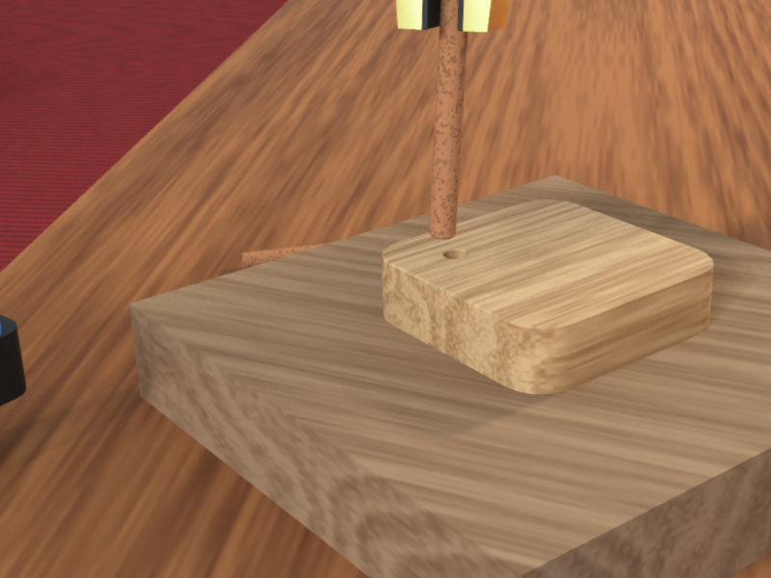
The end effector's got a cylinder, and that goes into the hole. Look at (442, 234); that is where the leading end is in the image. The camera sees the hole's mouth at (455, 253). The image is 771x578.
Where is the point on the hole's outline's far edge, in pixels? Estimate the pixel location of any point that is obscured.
(455, 249)

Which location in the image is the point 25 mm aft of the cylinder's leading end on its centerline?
(447, 139)

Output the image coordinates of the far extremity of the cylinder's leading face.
(442, 230)

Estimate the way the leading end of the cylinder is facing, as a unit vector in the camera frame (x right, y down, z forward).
[-0.03, 0.89, 0.45]

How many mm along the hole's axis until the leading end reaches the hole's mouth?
27.5 mm

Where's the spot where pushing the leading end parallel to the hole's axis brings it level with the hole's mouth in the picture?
(443, 334)

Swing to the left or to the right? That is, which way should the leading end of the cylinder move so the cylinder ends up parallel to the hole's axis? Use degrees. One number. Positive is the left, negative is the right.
-4

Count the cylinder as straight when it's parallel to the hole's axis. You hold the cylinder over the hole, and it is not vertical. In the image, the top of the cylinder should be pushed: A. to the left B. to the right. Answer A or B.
A

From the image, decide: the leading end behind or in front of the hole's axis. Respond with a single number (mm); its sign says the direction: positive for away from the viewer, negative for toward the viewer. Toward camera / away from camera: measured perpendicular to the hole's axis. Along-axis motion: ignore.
-53.8

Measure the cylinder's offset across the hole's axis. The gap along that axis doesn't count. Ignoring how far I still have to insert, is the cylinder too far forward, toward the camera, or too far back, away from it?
It's too far forward.

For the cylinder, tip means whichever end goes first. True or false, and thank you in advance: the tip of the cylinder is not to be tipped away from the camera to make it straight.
True

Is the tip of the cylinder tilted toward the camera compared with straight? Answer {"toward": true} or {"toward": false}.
{"toward": false}
